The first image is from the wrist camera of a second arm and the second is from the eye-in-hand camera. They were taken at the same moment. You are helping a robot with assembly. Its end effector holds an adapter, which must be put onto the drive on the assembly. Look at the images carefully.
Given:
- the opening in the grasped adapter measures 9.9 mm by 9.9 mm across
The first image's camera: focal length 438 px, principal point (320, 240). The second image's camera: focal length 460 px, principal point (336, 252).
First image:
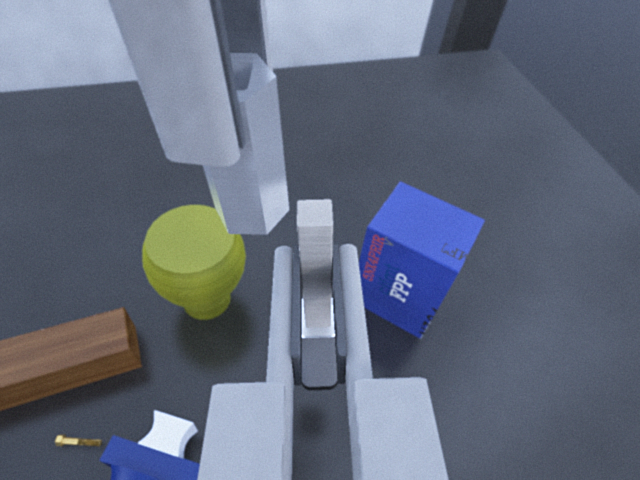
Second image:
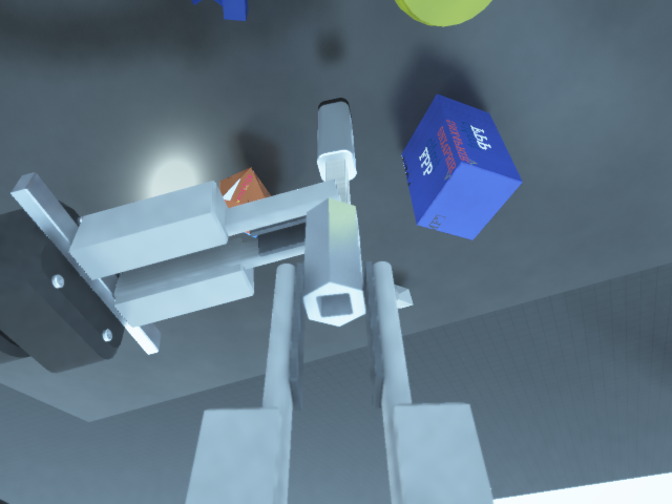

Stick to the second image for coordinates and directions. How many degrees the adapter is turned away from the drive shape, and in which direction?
4° clockwise
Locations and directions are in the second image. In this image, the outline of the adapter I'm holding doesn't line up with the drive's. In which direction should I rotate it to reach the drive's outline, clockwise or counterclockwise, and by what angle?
Counterclockwise, 4°.
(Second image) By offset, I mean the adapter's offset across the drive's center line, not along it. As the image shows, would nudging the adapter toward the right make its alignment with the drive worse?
No
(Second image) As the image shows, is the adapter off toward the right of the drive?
No
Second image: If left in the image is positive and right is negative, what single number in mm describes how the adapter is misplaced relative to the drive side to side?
+2.3 mm
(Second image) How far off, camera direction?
16.7 mm too close to the camera.
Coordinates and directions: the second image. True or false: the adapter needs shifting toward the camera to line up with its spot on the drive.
False
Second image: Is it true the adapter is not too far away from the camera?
Yes
